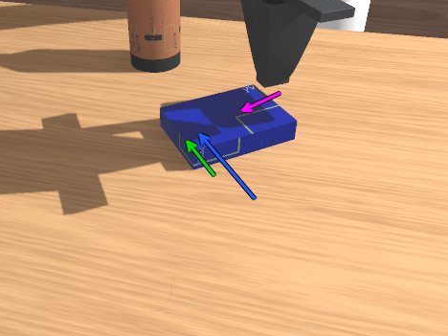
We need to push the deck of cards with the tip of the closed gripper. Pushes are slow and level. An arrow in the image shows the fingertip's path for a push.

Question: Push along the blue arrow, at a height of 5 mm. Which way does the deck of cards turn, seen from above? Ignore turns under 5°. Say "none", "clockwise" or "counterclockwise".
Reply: clockwise
